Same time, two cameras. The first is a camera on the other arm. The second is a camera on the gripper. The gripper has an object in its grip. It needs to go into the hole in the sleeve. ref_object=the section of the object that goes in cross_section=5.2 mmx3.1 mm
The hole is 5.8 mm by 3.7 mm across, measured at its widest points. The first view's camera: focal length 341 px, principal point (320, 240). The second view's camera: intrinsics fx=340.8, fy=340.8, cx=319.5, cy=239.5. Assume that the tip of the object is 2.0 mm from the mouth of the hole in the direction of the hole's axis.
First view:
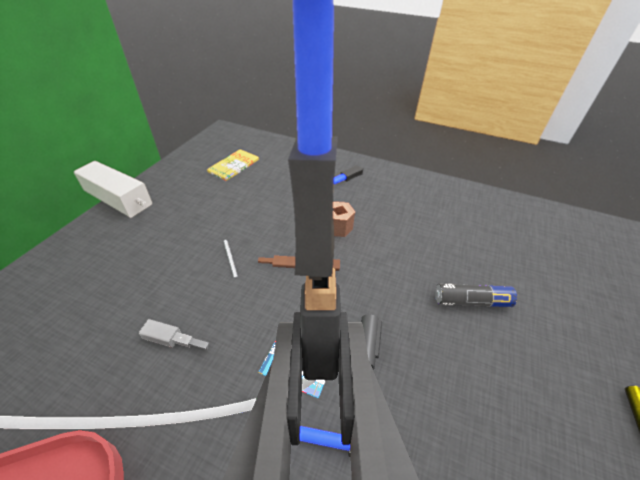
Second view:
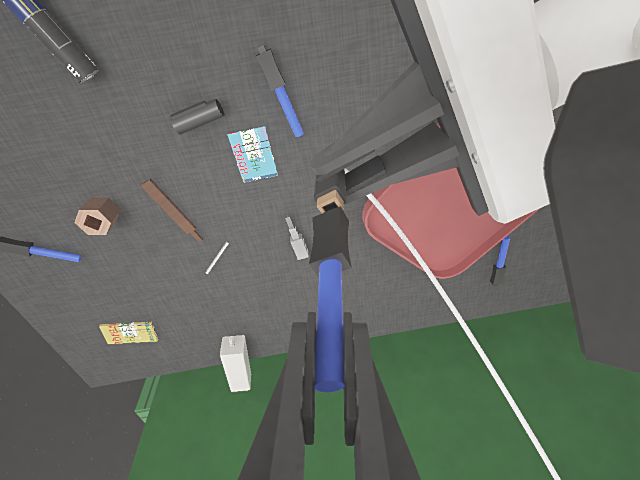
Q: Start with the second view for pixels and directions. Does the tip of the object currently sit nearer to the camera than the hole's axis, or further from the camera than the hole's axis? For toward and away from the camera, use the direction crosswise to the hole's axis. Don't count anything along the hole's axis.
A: further
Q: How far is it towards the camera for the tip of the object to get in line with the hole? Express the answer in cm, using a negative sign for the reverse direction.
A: 0.12
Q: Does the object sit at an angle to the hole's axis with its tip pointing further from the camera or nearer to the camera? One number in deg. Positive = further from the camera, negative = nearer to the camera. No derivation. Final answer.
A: 0
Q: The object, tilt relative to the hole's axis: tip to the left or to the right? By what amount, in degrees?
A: 0°
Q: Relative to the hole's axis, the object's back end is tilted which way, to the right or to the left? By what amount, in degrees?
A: 0°
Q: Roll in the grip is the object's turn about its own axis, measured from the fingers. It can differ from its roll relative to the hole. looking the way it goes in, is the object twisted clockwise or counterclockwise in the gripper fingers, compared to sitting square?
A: counterclockwise
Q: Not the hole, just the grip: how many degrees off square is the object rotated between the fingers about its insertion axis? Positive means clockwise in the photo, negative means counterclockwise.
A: -26°
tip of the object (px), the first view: (315, 273)
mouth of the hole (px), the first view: (320, 280)
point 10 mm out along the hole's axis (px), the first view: (320, 248)
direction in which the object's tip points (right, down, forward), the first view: [0.00, 0.82, 0.58]
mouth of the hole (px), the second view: (330, 207)
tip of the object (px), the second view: (330, 212)
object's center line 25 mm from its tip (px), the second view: (330, 252)
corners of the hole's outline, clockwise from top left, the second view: (322, 207), (334, 201), (338, 207), (326, 213)
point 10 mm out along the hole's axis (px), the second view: (330, 221)
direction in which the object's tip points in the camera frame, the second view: [0.03, -0.66, 0.75]
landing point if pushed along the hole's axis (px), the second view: (330, 209)
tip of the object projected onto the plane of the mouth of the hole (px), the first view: (316, 279)
